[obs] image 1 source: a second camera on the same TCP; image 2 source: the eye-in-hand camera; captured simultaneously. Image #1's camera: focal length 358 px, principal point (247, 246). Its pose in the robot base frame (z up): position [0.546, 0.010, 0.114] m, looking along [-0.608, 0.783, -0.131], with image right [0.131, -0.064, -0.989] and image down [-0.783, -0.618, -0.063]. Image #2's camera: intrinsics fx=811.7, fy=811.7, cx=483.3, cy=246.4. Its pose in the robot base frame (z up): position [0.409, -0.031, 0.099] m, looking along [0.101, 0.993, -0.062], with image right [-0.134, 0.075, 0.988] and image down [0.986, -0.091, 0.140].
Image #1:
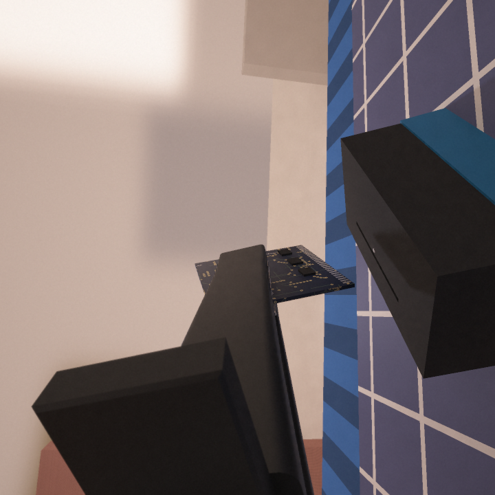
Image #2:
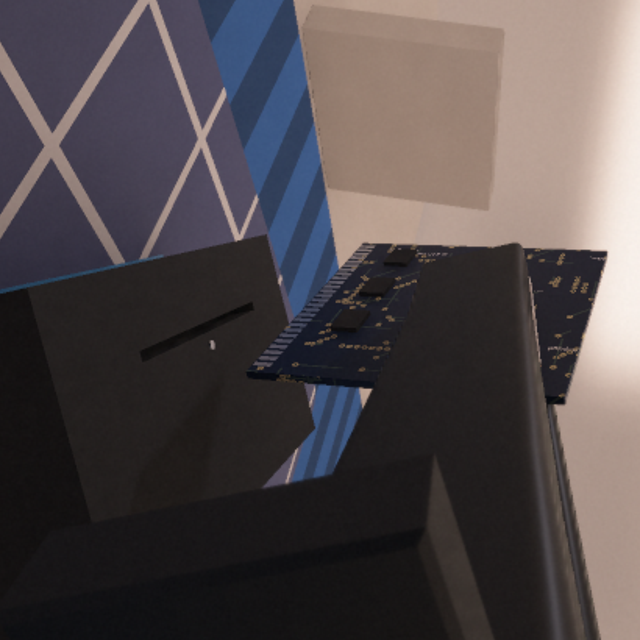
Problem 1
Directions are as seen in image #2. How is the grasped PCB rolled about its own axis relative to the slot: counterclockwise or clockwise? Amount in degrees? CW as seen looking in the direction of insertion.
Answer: counterclockwise, 19°
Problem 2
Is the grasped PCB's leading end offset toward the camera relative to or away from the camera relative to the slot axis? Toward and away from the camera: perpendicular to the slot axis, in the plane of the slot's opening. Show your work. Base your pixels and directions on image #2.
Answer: Image #2: leading end at (312, 301), slot at (206, 327)
Image #1: leading end at (324, 262), slot at (374, 256)
Let g be the gap along the axis, d the offset away from image #2's camera, and s the offset downward in image #2
s ≈ -0.4 mm
In image #2 it looks 21.7 mm out along the axis: 0.91 g + 0.42 d = 21.7
In image #1 it looks -2.1 mm across the axis (down is positive): -0.76 d - 0.65 s = -2.1
Solving: g = 22.4 mm, d = 3.1 mm
Answer: away
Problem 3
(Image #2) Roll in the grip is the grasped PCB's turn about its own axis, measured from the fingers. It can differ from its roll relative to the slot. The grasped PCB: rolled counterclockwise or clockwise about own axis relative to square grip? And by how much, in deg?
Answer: counterclockwise, 1°
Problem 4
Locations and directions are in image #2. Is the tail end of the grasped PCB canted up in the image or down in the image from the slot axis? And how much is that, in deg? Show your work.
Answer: Leading end at (312, 301)
50 mm back along its center line: (546, 314)
If it were straight, that would be at (545, 249)
The difference has a component of 61.8 px down in the image
At about 5.04 px/mm, that's 61.8 / 5.04 = 12.3 mm
Its tail end leans asin(12.3 / 50) = 14° that way, so its leading end points up in the image
Answer: down, 14°
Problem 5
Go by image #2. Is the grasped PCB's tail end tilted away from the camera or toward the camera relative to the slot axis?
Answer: toward
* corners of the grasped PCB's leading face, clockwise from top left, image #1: (302, 245), (354, 282), (354, 286), (302, 248)
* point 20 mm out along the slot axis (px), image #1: (331, 266)
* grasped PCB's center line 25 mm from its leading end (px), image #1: (274, 272)
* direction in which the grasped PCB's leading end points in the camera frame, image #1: [0.96, -0.16, 0.21]
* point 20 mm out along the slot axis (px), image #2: (297, 306)
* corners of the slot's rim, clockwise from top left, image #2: (140, 350), (251, 301), (253, 310), (143, 362)
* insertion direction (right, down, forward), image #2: [-0.97, 0.22, 0.09]
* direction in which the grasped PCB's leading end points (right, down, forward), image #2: [-0.96, -0.03, 0.27]
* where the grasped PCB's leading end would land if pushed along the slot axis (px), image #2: (212, 323)
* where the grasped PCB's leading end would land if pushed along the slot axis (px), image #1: (372, 252)
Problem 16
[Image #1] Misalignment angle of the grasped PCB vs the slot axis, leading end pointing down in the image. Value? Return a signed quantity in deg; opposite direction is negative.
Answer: 1
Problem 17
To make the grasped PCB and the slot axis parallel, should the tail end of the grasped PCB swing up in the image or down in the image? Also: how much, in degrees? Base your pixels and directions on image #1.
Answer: down, 1°
